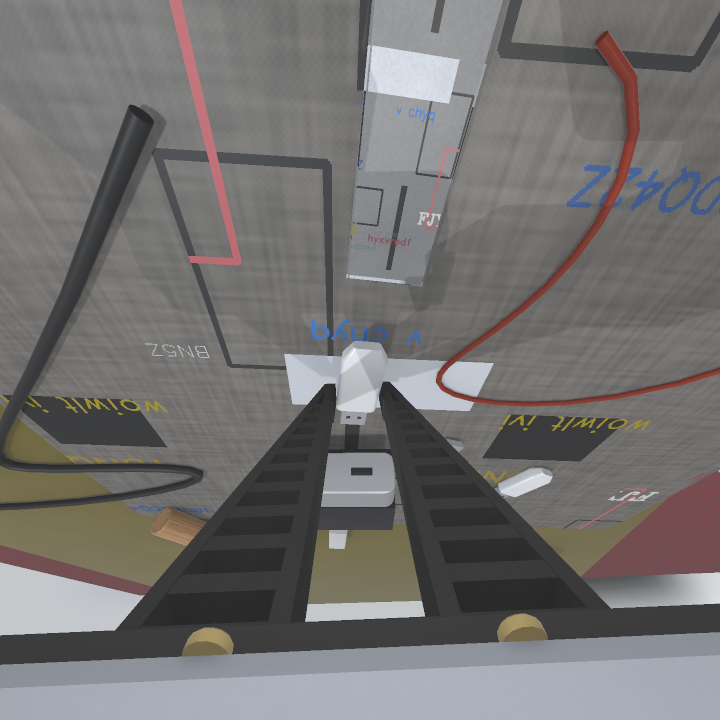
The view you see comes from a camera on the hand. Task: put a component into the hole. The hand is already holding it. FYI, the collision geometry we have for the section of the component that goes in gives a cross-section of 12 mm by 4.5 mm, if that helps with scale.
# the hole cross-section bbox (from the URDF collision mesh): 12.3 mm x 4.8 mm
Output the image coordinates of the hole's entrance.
(361, 471)
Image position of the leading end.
(352, 421)
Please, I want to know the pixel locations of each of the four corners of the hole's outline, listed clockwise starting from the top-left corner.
(350, 467), (372, 467), (372, 475), (350, 475)
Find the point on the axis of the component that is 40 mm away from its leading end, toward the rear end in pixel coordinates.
(364, 361)
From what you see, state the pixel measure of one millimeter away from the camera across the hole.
1.7
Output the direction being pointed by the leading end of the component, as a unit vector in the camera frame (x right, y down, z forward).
[-0.14, 0.74, 0.66]
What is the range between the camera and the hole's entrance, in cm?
18.6 cm
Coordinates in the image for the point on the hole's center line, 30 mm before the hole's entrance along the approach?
(360, 443)
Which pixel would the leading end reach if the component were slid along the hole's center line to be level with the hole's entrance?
(355, 459)
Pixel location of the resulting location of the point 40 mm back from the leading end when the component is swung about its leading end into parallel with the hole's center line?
(347, 364)
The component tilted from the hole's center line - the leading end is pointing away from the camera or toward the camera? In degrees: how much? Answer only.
toward, 2°
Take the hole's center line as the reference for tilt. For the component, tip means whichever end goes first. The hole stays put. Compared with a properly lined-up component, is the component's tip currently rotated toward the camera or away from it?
The tip is rotated 2° toward the camera.
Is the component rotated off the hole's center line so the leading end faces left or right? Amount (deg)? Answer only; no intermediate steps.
left, 10°
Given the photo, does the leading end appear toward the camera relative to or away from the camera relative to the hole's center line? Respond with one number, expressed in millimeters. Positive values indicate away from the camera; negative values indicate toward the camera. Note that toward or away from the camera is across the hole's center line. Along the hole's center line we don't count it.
7.5
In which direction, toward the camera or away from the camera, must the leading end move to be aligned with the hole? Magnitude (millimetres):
toward, 7.5 mm
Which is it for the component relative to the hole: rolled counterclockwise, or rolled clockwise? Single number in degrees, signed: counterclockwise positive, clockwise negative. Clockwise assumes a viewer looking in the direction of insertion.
3
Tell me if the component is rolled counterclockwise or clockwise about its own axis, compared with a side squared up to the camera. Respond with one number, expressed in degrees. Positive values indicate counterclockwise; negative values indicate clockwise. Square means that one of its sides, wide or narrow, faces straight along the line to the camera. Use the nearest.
11
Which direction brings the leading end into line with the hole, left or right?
right
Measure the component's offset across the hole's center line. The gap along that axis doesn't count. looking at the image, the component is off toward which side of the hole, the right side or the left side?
the left side
